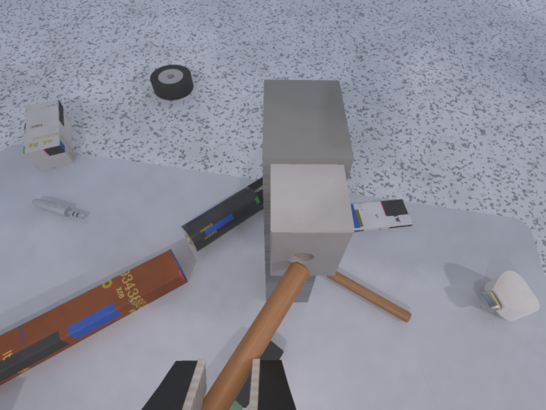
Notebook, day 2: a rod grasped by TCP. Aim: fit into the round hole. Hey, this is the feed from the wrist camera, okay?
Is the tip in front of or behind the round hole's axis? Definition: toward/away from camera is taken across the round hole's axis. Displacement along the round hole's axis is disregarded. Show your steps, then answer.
Tip at [301, 267], round hole at [301, 258]
Gap along the axis ≈ 1.7 mm
Pushed straight in, it lands at [301, 261]
Its miss has a component of 3.3 px away from the viewer
Scale that way ≈ 1.35 px/mm
Offset = 3.3 / 1.35 = 2.4 mm
Final answer: behind

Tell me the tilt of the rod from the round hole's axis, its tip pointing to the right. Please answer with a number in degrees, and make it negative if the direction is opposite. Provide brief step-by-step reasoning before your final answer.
Tip at [301, 267]
30 mm back along its center line: [245, 357]
If it were straight, that would be at [307, 376]
The difference has a component of 61.9 px to the left
At about 3.81 px/mm, that's 61.9 / 3.81 = 16.2 mm
Its back end leans asin(16.2 / 30) = 33° that way, so its tip points to the right
Final answer: 33
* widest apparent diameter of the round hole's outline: 23 px
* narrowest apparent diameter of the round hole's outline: 10 px
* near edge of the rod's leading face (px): [301, 263]
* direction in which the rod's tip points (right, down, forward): [0.53, -0.72, 0.44]
